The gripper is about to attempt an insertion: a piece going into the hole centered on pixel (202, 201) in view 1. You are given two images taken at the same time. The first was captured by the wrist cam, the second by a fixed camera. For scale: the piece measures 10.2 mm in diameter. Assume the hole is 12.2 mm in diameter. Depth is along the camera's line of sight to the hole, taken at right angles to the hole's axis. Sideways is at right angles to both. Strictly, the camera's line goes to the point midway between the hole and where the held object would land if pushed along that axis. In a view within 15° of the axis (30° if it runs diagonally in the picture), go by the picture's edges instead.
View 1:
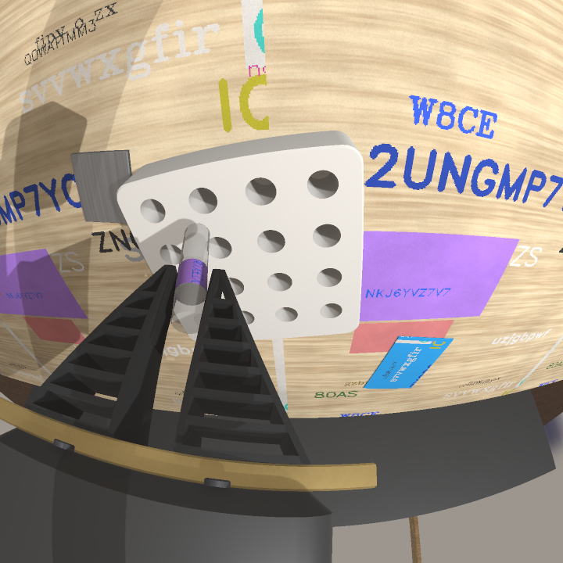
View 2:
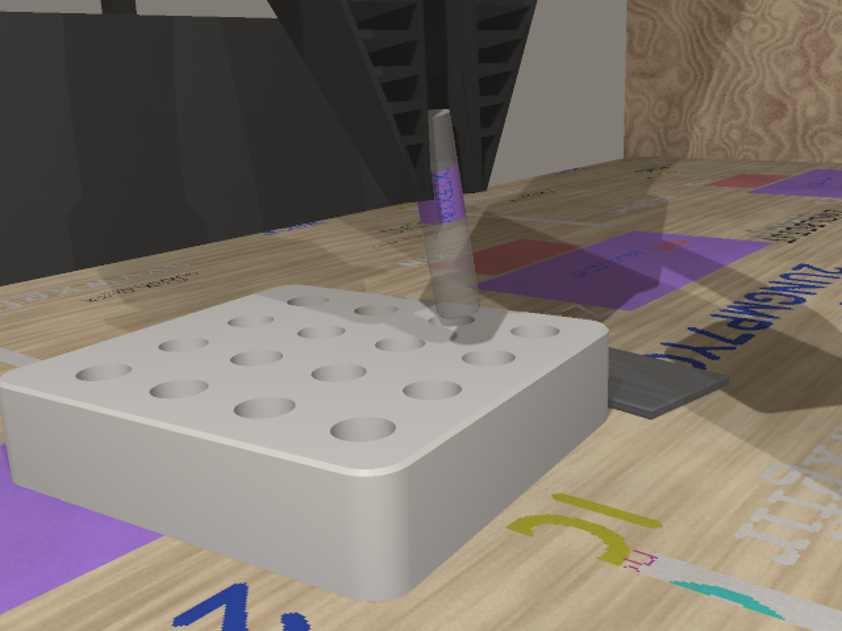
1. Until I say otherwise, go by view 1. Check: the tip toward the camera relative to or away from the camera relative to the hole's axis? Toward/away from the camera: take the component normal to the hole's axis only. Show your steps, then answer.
View 1: tip at [197, 232], hole at [202, 201]
View 2: tip at [459, 311], hole at [488, 357]
Let g be the gap along the axis, d the offset away from view 1's camera, and s the offset to the right in view 1
s ≈ 3.8 mm
In view 1 it looks 12.2 mm out along the axis: 0.52 g + 0.86 d - 0.03 s = 12.2
In view 2 it looks 10.9 mm out along the axis: 0.95 g + 0.28 d - 0.11 s = 10.9
Solving: g = 9.4 mm, d = 8.7 mm
Answer: away
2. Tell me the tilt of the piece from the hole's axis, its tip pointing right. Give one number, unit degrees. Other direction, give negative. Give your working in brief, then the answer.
Tip at [197, 232]
30 mm back along its center line: [191, 284]
If it were straight, that would be at [175, 283]
The difference has a component of 15.1 px right
At about 3.03 px/mm, that's 15.1 / 3.03 = 5.0 mm
Its back end leans asin(5.0 / 30) = 10° that way, so its tip points left
Answer: -10
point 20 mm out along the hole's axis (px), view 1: [189, 227]
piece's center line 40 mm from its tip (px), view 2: [430, 141]
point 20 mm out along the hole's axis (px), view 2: [487, 271]
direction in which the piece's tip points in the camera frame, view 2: [0.17, 0.91, 0.37]
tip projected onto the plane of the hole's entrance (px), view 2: [460, 349]
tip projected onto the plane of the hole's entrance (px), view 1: [202, 220]
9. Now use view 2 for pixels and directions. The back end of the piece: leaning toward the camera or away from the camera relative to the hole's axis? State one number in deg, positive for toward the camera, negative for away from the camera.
7
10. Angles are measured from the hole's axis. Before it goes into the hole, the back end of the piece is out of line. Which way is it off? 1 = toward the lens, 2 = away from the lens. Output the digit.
1
